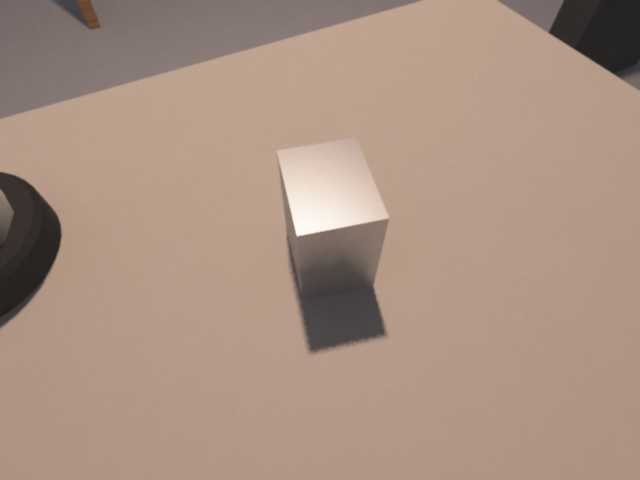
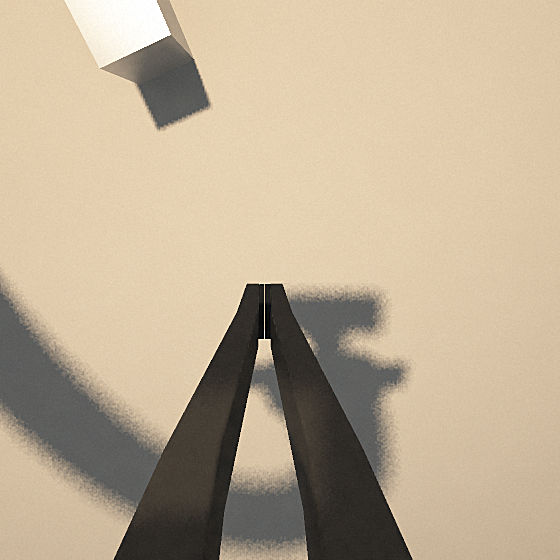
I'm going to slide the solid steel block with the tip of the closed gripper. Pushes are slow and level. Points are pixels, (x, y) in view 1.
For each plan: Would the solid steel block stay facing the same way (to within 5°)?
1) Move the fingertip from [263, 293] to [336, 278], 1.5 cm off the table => No
